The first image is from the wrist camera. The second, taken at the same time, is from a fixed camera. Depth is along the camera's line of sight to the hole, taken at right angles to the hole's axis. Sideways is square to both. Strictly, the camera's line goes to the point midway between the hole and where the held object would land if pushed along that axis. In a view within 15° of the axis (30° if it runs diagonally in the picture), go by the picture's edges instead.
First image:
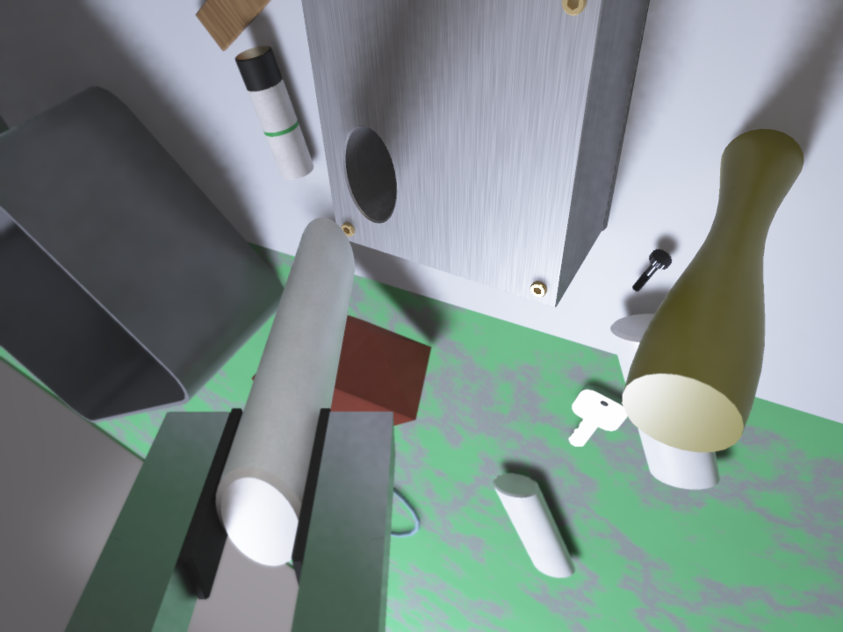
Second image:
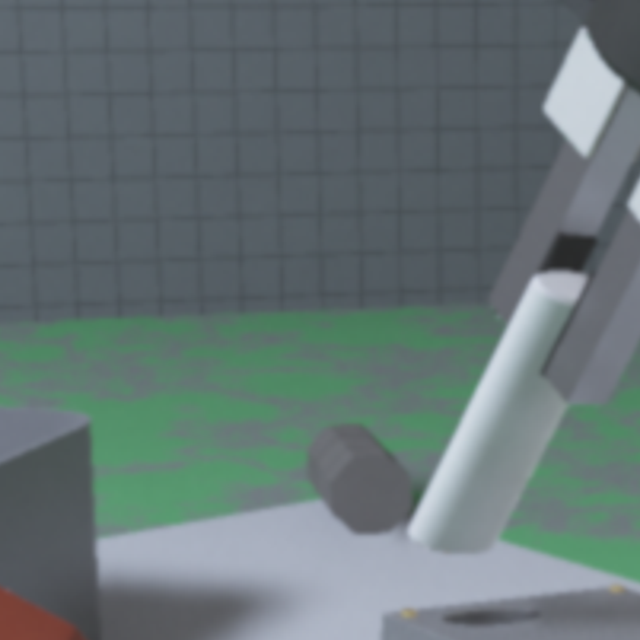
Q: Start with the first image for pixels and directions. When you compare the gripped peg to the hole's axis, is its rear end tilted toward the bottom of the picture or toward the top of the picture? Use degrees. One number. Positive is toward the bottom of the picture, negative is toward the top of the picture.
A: 17
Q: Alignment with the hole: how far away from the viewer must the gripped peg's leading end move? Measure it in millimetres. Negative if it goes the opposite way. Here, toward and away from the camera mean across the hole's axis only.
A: -11.3
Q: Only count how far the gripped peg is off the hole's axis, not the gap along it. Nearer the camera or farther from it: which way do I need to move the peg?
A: Nearer the camera.
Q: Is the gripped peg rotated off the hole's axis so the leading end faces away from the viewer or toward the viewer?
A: Away
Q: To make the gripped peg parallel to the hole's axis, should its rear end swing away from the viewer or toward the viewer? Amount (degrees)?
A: Away, 25°
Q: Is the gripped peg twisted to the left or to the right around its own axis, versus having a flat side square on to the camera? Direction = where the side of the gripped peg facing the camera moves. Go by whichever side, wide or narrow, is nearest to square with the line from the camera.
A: Left
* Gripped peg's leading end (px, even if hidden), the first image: (327, 259)
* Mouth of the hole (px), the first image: (369, 177)
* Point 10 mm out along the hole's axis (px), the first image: (350, 193)
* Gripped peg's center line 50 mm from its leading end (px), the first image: (297, 380)
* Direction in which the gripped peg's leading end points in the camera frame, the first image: [0.01, -0.61, 0.80]
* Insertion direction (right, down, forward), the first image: [0.49, -0.60, 0.64]
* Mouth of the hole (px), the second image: (491, 615)
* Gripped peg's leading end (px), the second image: (450, 539)
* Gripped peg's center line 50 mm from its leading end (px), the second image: (523, 397)
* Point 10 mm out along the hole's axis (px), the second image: (493, 581)
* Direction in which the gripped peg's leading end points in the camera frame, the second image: [-0.41, 0.75, 0.52]
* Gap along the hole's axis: 23.3 mm
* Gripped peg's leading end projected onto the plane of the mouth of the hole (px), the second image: (446, 620)
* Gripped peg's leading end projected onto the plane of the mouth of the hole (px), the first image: (372, 219)
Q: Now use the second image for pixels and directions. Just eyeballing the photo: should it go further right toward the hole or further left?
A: It should go further right.
